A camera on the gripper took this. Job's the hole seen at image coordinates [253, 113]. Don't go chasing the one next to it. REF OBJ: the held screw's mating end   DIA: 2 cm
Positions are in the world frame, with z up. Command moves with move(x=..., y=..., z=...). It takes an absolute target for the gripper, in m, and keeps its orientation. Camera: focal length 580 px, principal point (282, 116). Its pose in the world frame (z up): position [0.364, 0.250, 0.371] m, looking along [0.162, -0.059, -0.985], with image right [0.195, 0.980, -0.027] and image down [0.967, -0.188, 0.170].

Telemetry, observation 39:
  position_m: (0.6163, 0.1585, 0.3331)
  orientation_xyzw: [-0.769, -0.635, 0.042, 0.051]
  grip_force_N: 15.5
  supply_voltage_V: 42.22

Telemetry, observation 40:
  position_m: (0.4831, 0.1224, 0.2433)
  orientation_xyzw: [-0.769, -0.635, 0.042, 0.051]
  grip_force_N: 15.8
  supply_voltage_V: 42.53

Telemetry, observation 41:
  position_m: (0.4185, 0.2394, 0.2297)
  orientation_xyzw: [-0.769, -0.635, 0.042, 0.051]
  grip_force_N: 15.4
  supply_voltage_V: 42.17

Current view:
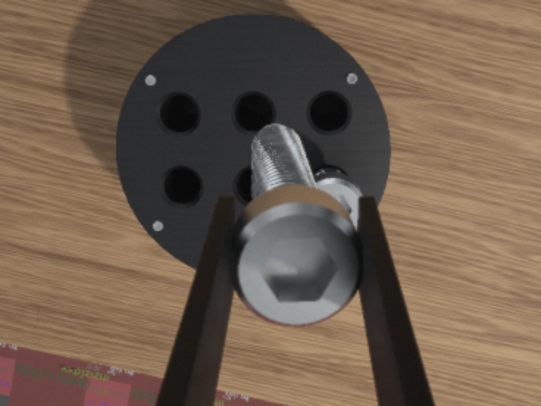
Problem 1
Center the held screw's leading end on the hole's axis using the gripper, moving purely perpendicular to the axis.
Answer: move(x=0.4163, y=0.2243, z=0.2297)
